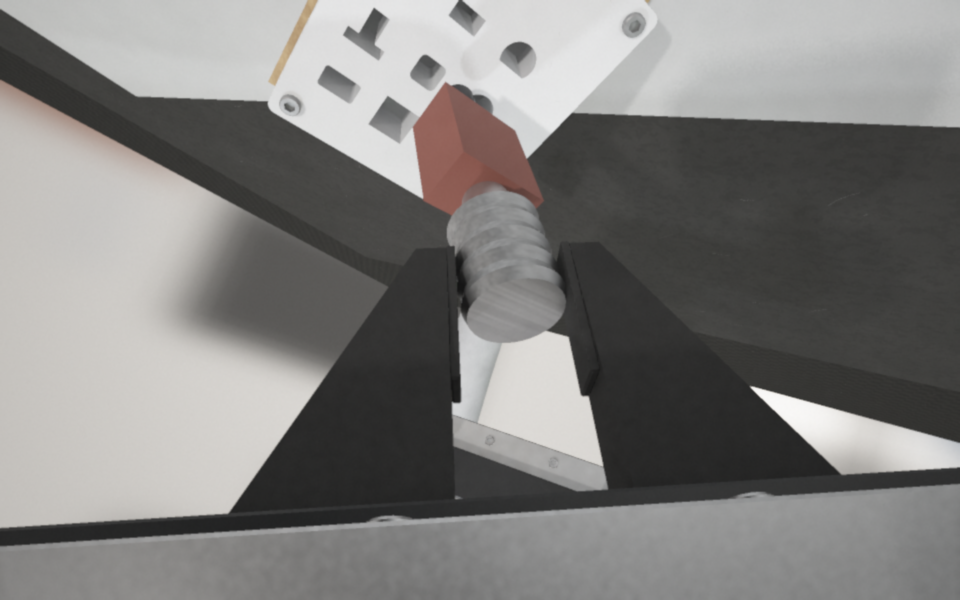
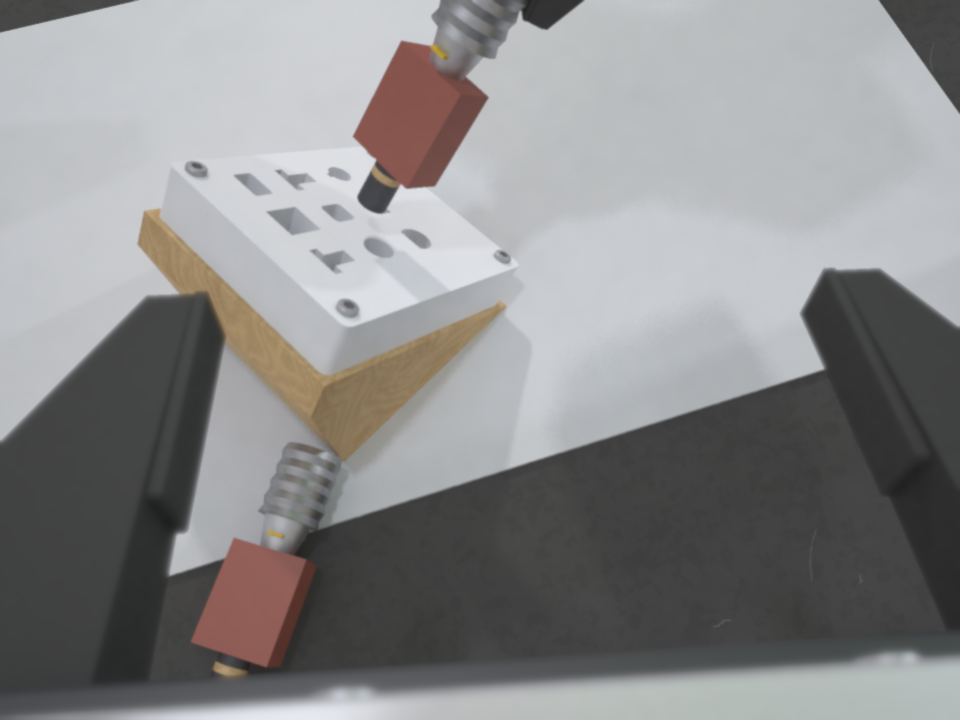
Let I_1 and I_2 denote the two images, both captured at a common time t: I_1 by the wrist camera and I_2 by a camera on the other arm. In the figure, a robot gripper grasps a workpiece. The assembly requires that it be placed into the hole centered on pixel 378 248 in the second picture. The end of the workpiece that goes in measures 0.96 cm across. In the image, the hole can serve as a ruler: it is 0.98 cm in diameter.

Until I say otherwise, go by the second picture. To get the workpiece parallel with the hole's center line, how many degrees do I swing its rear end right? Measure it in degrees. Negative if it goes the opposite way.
-6
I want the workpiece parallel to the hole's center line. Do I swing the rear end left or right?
left
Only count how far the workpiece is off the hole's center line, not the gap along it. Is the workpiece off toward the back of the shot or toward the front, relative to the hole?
Toward the back
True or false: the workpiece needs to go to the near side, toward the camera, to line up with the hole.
True
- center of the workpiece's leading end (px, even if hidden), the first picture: (456, 99)
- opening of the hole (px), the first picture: (477, 109)
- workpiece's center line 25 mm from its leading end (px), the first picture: (470, 148)
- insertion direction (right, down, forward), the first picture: [-0.07, -0.75, 0.66]
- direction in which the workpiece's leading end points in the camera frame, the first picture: [-0.17, -0.75, 0.64]
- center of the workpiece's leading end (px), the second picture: (371, 204)
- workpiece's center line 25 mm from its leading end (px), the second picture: (409, 134)
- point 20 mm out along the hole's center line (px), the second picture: (402, 192)
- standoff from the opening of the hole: 8.9 mm
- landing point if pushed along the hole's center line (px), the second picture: (361, 228)
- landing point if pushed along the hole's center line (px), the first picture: (455, 85)
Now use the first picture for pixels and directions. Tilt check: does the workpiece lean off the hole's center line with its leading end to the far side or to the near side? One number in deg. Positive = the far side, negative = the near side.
-1
